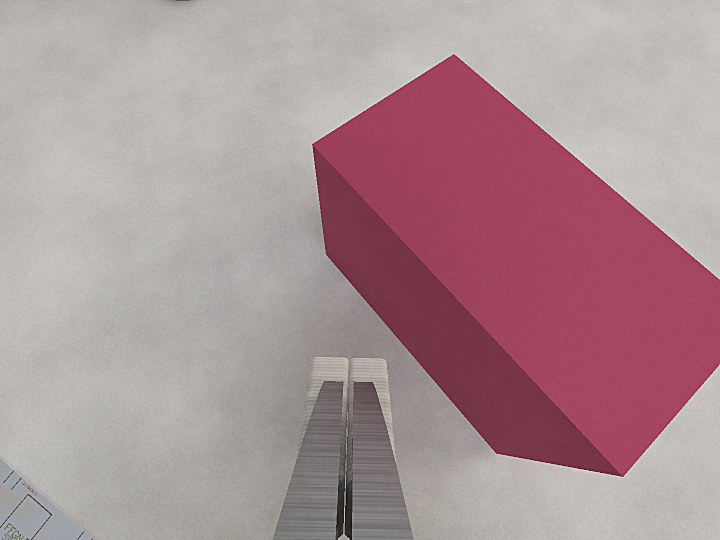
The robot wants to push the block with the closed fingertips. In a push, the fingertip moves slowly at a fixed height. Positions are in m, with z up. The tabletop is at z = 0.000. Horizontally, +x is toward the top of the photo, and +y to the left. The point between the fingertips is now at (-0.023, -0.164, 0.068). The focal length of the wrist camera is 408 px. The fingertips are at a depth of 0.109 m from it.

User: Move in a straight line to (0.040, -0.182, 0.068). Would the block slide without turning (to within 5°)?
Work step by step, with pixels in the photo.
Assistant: The push goes from (348, 385) to (408, 181).
In the photo, it goes mostly up.
The center of mass is at (477, 275). Projected to the push's height, it's at (503, 245).
The push's line passes left of the center of mass.
Pushing up, left of the center of mass, turns it clockwise.
Answer: No

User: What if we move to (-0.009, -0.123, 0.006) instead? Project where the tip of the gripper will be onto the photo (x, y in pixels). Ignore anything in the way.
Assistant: (251, 362)

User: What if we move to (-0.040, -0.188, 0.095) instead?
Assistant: (472, 460)

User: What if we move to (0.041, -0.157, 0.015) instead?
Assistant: (333, 246)

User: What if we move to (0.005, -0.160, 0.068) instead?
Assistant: (336, 284)

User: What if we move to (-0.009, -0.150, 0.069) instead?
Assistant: (301, 330)

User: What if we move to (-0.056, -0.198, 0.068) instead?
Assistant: (489, 528)

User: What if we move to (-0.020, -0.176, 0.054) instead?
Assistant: (389, 379)
